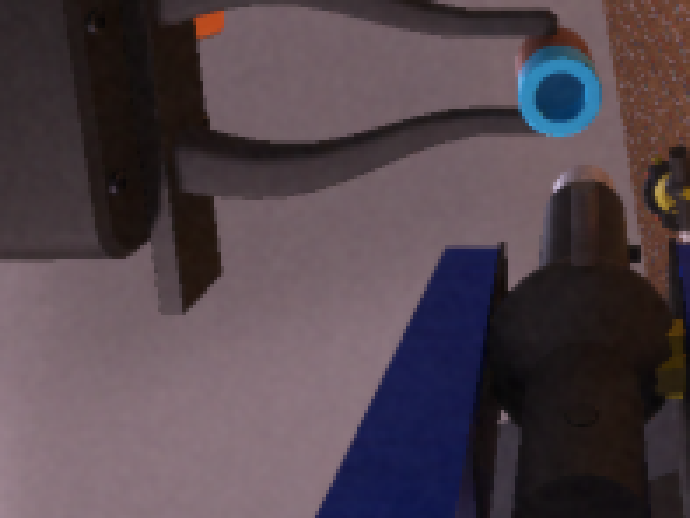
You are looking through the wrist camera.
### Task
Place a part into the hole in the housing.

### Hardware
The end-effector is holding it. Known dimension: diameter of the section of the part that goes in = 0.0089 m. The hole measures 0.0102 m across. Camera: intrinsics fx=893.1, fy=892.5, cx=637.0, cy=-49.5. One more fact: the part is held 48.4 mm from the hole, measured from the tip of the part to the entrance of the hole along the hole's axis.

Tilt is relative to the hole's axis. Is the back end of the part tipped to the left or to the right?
left

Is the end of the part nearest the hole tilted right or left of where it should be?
right

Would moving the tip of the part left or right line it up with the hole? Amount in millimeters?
0.7 mm left

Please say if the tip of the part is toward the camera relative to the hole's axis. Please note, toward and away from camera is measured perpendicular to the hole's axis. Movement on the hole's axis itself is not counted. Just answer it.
Yes
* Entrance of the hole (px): (561, 96)
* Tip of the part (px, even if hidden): (585, 192)
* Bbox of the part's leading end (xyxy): [556, 164, 614, 219]
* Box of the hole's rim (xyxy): [535, 72, 586, 121]
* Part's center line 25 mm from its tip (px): (584, 287)
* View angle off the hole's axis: 20 deg
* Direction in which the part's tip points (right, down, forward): [-0.05, -0.18, 0.98]
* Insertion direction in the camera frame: [-0.15, -0.17, 0.97]
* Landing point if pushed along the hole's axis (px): (562, 85)
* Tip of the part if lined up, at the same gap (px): (583, 207)
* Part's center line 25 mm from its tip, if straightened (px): (605, 285)
